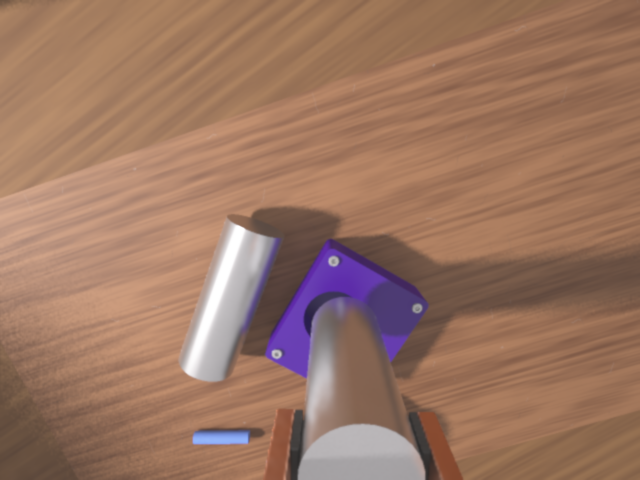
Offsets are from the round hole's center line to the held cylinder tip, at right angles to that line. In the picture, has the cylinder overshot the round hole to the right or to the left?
It has overshot to the right.
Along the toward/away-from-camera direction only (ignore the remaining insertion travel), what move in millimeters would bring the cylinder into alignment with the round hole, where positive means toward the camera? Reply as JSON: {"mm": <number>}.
{"mm": -4.4}
